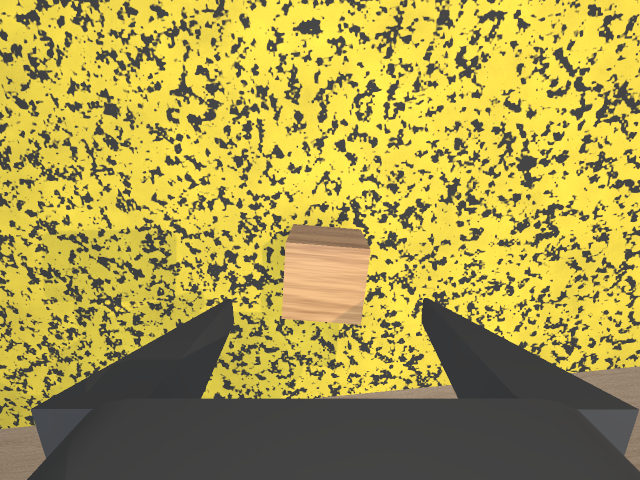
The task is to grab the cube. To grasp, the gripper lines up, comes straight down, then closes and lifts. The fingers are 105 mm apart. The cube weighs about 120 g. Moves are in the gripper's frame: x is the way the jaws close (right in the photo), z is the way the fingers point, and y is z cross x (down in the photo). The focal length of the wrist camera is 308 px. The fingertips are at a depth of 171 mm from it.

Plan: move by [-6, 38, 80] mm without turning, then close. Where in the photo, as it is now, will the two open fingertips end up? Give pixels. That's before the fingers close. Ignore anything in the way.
[256, 304] and [381, 303]

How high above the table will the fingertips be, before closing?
26 mm

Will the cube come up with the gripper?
Yes
